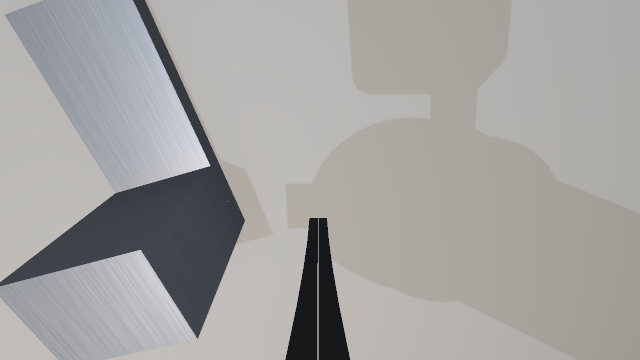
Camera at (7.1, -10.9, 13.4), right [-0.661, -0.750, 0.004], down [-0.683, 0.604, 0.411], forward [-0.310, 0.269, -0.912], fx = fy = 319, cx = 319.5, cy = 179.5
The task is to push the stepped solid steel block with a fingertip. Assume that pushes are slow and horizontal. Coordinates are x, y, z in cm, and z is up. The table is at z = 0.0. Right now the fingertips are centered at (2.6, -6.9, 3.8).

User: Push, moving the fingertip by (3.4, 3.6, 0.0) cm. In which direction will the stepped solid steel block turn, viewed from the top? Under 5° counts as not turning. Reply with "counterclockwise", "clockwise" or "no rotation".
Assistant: no rotation
